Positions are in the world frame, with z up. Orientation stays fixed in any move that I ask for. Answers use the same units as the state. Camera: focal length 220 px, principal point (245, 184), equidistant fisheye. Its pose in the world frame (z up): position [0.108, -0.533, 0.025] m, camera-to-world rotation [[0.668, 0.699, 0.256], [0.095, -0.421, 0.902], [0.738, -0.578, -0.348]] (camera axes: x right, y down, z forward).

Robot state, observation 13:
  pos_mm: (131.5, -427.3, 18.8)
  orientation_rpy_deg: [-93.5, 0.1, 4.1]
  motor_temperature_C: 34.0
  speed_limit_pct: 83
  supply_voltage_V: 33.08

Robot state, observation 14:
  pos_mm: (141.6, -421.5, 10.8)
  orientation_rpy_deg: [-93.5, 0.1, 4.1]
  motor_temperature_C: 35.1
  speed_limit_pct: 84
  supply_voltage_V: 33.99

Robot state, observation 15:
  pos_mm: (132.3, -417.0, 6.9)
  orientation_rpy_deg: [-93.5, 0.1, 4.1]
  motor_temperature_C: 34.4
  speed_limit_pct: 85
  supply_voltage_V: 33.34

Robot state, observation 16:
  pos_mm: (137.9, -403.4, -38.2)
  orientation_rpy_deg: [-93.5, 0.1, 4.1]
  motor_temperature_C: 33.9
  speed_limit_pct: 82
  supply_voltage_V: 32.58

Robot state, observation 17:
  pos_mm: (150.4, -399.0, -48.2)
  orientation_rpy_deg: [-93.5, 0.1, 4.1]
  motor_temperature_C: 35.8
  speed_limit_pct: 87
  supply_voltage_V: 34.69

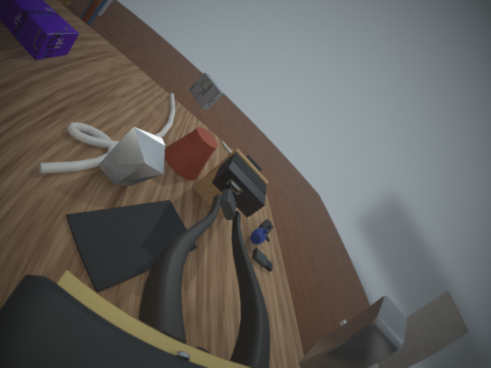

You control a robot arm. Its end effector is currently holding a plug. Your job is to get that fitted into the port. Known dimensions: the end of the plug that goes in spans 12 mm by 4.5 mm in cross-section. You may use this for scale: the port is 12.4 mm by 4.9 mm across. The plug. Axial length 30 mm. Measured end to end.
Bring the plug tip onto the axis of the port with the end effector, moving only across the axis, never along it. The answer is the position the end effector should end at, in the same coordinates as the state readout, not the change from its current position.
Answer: (150.5, -399.0, -44.2)
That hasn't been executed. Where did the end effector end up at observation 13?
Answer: (131.5, -427.3, 18.8)
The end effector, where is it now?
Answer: (150.4, -399.0, -48.2)
